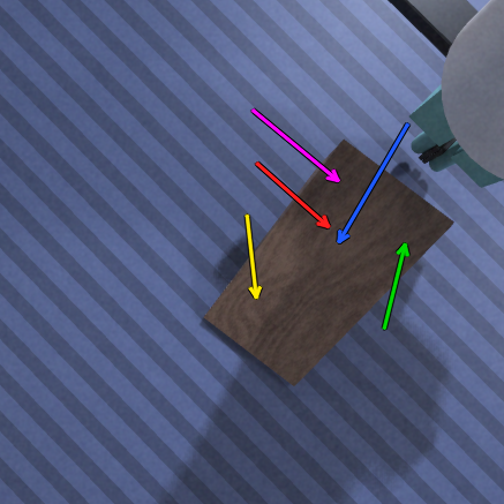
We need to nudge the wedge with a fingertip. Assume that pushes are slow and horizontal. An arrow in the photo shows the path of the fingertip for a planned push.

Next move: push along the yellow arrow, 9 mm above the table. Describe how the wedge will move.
It slides, and turns counterclockwise by about 25° (seen from above).

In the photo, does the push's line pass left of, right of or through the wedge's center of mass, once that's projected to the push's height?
Left of it

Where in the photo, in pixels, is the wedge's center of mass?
[330, 251]

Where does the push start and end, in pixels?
From [247, 215] to [256, 297]
